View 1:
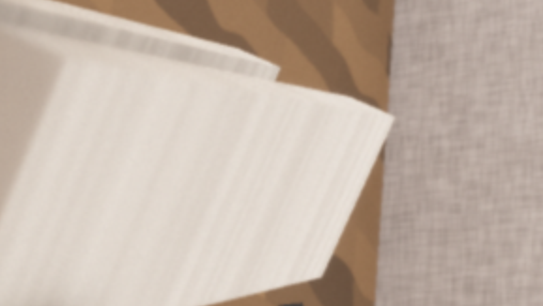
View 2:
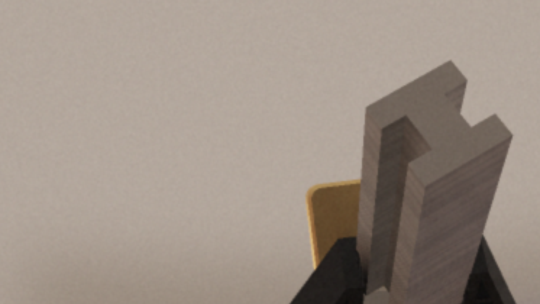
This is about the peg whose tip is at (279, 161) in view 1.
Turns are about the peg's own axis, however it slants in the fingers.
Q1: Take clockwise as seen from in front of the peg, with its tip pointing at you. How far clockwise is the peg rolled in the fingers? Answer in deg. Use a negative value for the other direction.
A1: -24.6
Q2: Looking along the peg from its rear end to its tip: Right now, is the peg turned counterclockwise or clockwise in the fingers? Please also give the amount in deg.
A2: Clockwise, 24.6°
